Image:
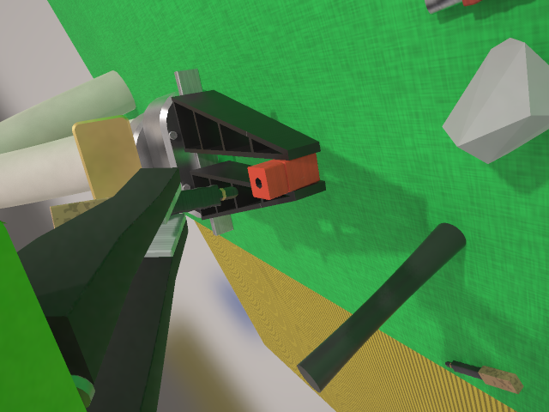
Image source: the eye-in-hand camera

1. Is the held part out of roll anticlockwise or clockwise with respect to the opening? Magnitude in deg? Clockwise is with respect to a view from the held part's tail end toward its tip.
Unclear from this view: probably between 4° anticlockwise and 43° anticlockwise. A closer look or another angle would help.

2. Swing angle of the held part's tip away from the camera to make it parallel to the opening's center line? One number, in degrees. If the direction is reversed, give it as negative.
1

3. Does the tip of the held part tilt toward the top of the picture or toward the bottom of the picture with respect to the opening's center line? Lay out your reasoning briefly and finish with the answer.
Tip at (236, 191)
50 mm back along its center line: (78, 220)
If it were straight, that would be at (85, 243)
The difference has a component of 24.5 px toward the top of the picture
At about 3.61 px/mm, that's 24.5 / 3.61 = 6.8 mm
Its tail end leans asin(6.8 / 50) = 8° that way, so its tip points toward the bottom of the picture
=> down

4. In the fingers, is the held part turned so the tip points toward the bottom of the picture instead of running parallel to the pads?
yes

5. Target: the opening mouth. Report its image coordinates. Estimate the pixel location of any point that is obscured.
(258, 183)

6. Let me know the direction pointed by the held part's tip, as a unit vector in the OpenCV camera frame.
[0.83, -0.18, 0.53]

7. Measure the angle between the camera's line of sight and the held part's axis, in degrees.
63

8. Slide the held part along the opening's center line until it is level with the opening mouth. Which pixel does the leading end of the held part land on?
(261, 183)
